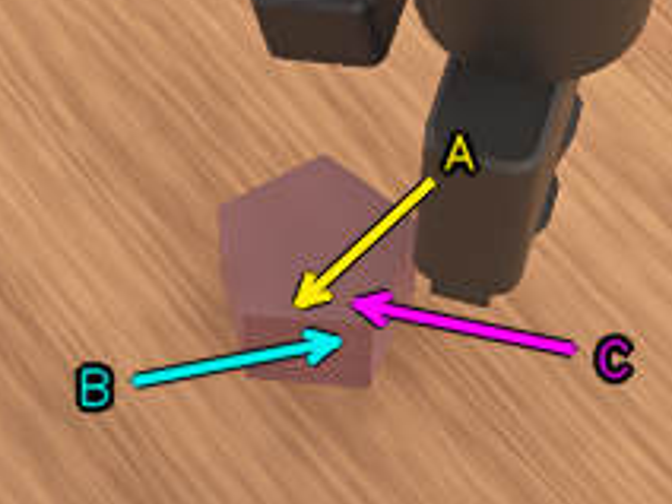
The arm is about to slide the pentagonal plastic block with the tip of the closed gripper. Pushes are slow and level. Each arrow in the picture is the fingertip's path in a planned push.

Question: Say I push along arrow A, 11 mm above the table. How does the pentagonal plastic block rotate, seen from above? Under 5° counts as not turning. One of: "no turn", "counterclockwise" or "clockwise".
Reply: no turn
